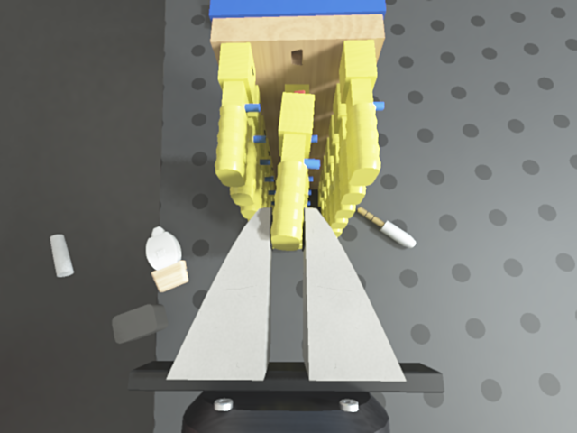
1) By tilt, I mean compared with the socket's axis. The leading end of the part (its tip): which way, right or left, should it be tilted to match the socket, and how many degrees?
Left, 4.2°

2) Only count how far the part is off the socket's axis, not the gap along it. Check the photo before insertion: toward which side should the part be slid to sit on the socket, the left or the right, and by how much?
The left, 0.9 mm

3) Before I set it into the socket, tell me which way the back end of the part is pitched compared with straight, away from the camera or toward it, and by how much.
Toward the camera by 5.8°

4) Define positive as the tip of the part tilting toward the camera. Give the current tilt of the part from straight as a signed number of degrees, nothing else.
-5.8

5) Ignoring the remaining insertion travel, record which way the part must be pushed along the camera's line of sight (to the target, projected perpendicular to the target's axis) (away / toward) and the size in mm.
Away, 1.2 mm
